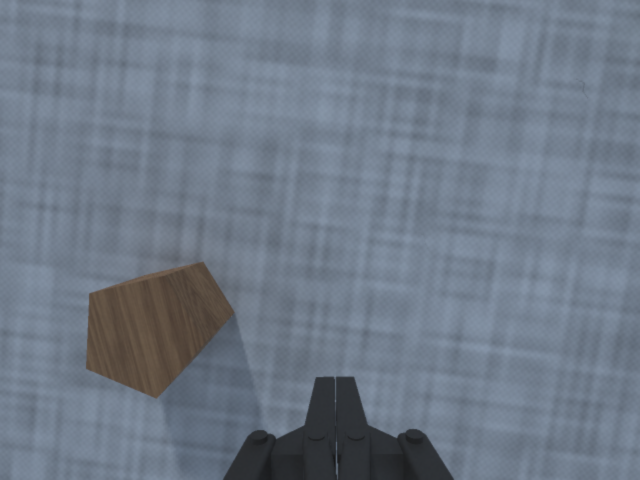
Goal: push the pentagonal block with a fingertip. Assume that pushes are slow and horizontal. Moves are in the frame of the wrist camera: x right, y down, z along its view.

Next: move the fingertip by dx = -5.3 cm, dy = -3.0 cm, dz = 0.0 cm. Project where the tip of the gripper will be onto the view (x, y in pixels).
(193, 307)

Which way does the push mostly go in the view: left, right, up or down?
left

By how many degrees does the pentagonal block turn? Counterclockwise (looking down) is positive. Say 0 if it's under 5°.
28

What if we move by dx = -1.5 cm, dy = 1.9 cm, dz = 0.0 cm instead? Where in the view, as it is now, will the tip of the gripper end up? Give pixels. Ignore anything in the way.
(293, 440)

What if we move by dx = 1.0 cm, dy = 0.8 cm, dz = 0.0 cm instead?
(360, 411)

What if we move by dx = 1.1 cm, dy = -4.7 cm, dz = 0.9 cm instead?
(361, 260)
